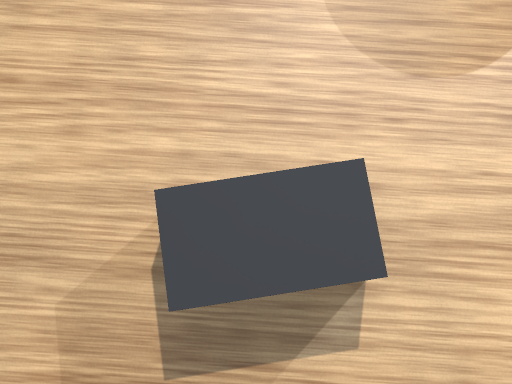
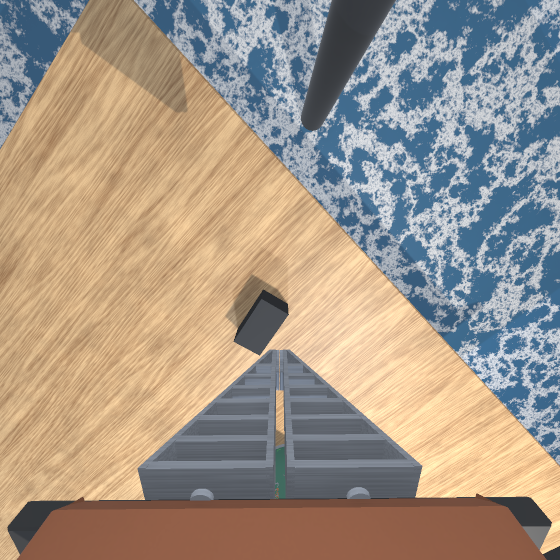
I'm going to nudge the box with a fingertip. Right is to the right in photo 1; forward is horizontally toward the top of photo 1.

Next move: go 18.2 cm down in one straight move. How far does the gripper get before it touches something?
All the way
